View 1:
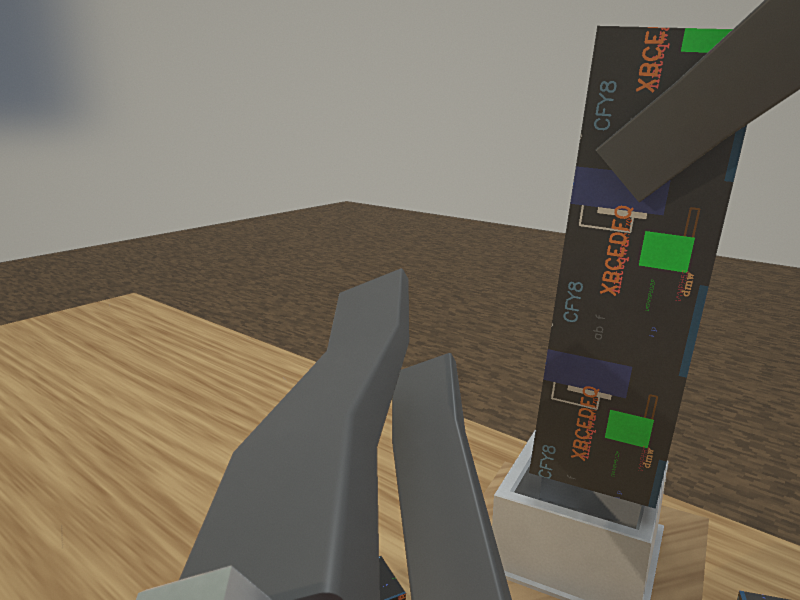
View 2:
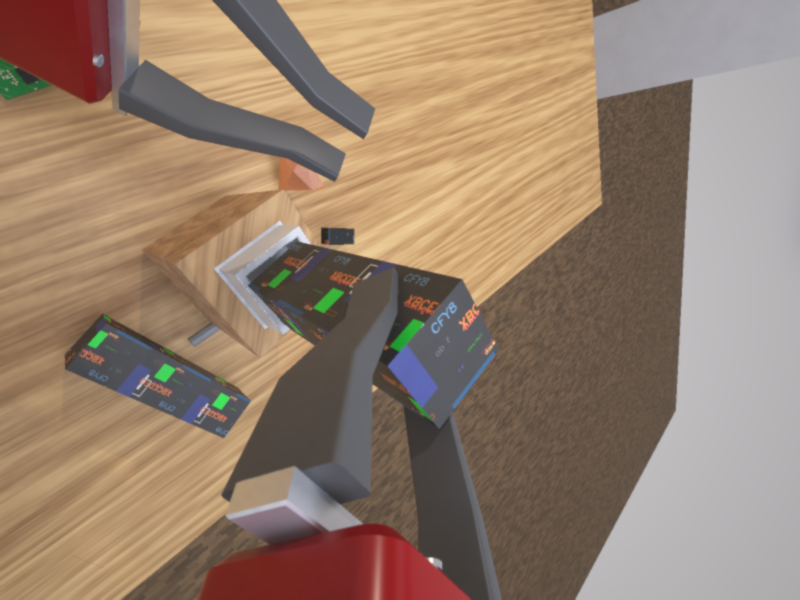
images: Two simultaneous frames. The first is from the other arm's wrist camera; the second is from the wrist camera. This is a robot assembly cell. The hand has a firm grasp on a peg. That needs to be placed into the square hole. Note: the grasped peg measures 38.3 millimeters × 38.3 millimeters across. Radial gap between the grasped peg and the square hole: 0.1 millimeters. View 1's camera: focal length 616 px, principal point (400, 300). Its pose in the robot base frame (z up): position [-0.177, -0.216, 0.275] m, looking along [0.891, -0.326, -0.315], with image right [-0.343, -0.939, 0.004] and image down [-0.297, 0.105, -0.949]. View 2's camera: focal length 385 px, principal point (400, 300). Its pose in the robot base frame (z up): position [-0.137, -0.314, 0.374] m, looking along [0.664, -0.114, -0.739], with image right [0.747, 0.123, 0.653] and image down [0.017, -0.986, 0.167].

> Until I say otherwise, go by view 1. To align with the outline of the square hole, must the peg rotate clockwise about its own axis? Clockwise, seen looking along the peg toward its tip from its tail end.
Yes

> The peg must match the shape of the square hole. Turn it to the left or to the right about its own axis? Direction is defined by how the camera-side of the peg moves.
Left

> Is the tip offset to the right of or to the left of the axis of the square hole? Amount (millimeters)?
3.0 mm right

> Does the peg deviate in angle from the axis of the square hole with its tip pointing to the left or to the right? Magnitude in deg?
3° left

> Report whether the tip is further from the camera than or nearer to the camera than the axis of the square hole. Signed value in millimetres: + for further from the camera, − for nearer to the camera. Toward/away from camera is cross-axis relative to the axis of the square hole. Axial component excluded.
-0.2

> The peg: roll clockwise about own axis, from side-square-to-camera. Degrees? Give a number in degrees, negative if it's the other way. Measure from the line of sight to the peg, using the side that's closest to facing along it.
1

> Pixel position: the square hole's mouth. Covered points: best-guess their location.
(585, 476)

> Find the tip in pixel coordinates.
(596, 458)

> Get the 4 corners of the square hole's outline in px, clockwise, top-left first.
(545, 436), (652, 463), (636, 527), (513, 490)

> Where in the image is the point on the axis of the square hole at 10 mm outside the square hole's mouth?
(588, 451)

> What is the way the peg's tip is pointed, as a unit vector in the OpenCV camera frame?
[-0.06, 0.94, 0.33]

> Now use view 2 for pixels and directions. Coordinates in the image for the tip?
(293, 286)

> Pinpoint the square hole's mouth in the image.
(291, 281)

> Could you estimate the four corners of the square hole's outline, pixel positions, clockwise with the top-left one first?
(247, 276), (297, 237), (329, 285), (285, 323)

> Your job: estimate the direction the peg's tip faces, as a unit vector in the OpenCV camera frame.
[-0.62, -0.21, 0.76]

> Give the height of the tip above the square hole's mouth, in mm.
7.9

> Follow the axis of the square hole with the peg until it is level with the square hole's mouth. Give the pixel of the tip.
(287, 284)

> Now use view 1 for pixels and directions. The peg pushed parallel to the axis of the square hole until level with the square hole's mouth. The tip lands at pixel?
(594, 478)

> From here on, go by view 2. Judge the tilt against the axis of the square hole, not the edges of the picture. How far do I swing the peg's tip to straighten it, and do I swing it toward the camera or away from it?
2°, toward the camera

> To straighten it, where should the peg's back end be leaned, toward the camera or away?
It should be leaned away from the camera.
